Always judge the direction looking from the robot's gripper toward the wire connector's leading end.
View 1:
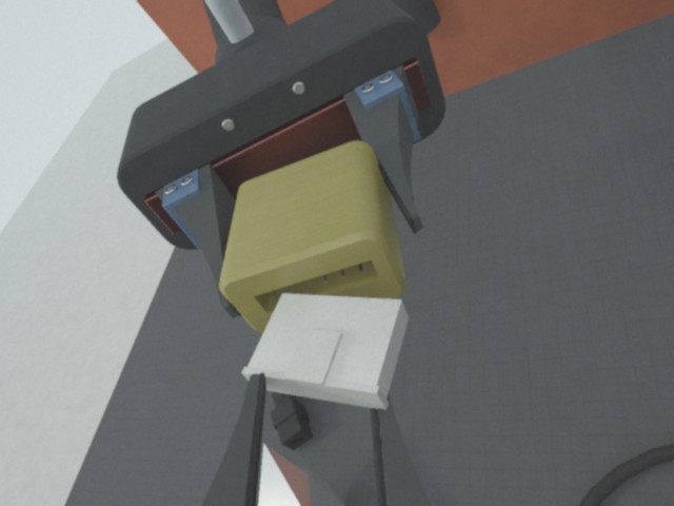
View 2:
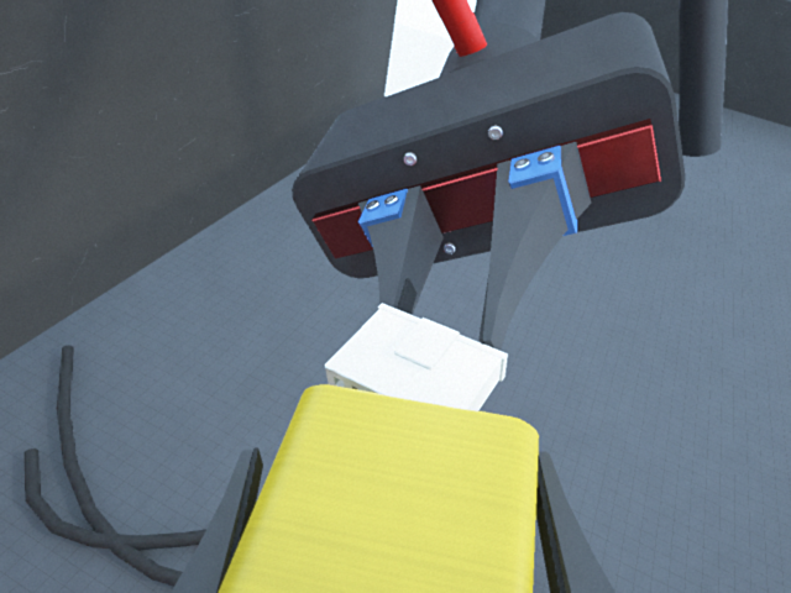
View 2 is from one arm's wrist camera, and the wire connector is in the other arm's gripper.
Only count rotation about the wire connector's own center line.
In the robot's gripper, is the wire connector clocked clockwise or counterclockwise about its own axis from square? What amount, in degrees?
Counterclockwise, 23°
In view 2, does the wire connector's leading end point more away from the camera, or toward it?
Toward
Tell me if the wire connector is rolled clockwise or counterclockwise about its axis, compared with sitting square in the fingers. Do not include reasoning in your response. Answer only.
Counterclockwise
